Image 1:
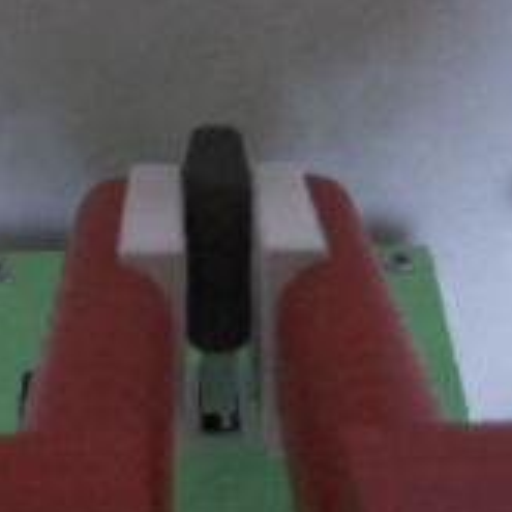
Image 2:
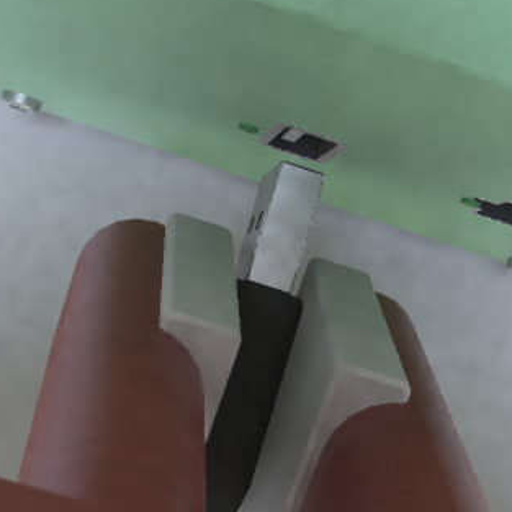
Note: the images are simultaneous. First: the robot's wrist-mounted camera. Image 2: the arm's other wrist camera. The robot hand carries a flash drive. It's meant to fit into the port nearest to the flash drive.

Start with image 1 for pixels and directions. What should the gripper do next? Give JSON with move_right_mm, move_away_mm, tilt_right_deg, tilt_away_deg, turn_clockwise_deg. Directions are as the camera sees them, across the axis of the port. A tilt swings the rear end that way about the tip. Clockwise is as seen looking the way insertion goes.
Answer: {"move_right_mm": 0.1, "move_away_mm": -0.1, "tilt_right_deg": 0, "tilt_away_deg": 0, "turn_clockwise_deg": 0}
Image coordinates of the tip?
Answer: (217, 381)
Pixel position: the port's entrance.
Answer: (218, 397)
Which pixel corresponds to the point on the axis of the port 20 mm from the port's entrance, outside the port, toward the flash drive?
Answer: (218, 283)
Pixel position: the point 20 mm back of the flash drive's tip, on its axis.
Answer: (217, 264)
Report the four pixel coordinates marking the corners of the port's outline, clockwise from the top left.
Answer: (198, 364), (236, 364), (240, 431), (200, 432)
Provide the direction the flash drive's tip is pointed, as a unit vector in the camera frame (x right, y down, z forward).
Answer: [-0.02, 0.74, 0.67]
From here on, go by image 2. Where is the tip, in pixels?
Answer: (293, 174)
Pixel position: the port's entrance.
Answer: (301, 144)
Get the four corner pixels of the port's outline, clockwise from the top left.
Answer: (266, 144), (286, 126), (339, 143), (315, 160)
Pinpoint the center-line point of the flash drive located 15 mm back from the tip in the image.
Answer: (250, 320)
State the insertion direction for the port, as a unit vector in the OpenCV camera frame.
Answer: [0.29, -0.96, 0.01]
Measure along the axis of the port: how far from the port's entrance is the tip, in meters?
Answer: 0.0030 m
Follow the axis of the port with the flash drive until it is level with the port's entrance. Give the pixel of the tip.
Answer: (302, 144)
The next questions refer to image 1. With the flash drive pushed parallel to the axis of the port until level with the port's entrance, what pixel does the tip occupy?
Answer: (217, 397)
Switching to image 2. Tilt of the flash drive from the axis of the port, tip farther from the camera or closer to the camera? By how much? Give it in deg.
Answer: 0°
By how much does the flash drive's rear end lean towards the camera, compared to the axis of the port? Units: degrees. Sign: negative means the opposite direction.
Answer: 0
